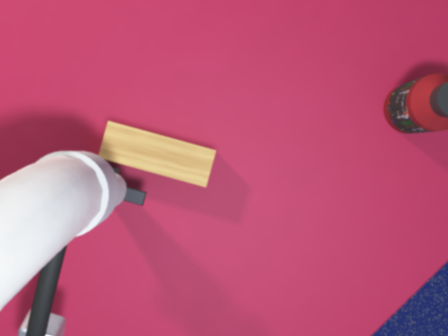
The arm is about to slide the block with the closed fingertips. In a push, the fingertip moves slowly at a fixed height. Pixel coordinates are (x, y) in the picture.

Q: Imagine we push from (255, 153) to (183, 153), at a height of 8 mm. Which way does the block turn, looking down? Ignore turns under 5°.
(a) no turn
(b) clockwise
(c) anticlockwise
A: a
